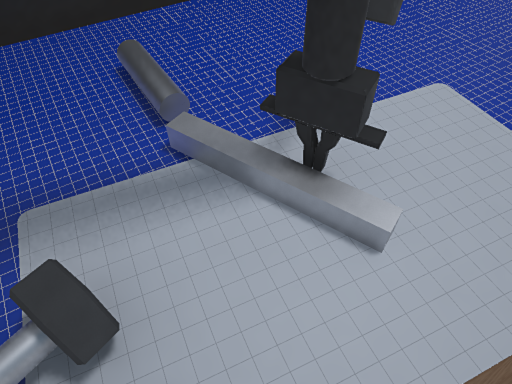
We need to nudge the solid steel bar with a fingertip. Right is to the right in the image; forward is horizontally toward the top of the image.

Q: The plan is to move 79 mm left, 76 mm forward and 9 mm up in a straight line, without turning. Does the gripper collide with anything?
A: No.
